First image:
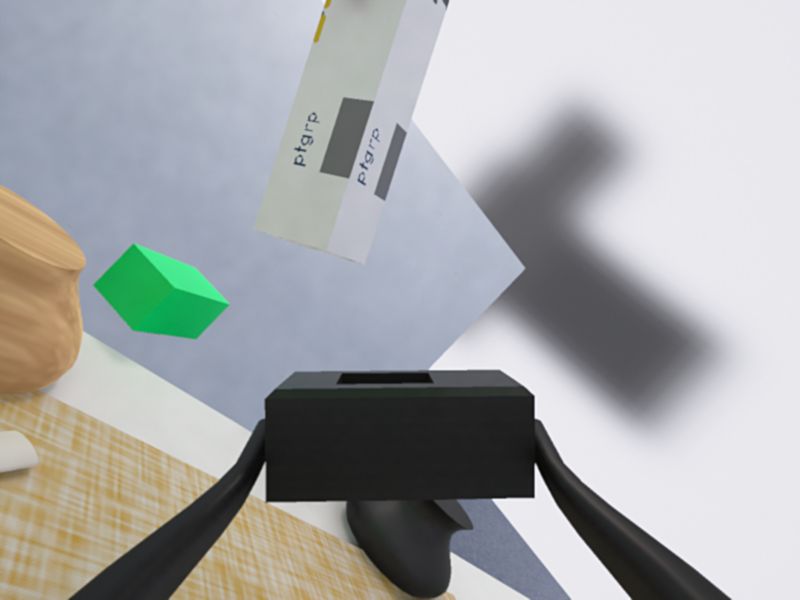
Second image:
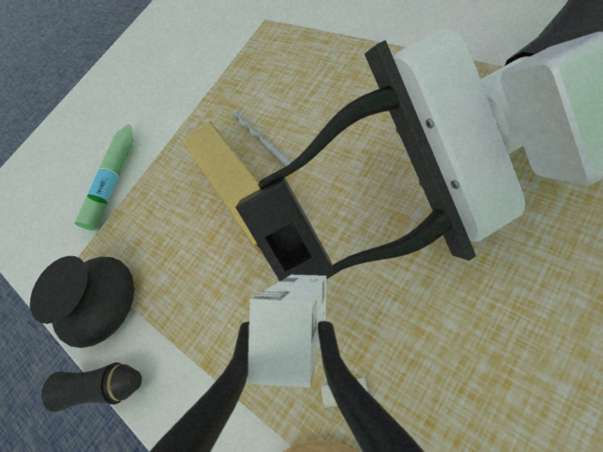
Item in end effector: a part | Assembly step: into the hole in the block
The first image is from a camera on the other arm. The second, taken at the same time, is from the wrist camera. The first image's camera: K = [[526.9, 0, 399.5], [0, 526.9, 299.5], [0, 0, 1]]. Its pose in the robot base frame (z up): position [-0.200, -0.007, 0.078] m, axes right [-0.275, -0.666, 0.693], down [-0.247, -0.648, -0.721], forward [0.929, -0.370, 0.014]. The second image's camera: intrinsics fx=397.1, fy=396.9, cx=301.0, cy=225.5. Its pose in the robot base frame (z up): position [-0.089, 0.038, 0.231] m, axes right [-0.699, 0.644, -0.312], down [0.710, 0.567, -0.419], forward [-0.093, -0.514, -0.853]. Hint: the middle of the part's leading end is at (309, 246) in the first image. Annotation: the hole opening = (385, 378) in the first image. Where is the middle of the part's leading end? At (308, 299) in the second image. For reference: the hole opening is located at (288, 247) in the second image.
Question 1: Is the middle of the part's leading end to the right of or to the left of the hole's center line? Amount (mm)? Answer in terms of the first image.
Left, 16 mm
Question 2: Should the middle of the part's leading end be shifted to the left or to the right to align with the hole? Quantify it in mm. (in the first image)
Right, 16 mm
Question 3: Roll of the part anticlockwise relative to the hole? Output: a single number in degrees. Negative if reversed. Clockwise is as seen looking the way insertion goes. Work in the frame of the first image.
-29
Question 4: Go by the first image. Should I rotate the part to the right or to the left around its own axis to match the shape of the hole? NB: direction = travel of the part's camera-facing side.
Right
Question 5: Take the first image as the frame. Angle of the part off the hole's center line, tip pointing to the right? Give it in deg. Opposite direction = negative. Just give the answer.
-18
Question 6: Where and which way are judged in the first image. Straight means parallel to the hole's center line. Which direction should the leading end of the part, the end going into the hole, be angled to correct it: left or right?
right
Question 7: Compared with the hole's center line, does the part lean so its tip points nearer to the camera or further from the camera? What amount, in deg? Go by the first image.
Further, 2°
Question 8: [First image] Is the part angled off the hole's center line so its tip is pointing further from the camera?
Yes
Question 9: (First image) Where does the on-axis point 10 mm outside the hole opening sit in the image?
(384, 332)
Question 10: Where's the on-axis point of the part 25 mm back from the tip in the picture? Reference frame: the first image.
(345, 137)
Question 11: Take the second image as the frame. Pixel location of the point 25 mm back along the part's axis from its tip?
(301, 308)
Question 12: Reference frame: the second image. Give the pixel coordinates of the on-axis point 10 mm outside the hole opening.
(288, 253)
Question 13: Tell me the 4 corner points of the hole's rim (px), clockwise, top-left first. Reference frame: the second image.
(264, 237), (292, 222), (312, 257), (285, 272)
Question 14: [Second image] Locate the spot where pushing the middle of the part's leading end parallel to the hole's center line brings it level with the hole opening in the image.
(305, 274)
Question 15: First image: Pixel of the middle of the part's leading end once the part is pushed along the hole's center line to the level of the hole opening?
(311, 379)
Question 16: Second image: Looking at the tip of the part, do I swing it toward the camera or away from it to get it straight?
Toward
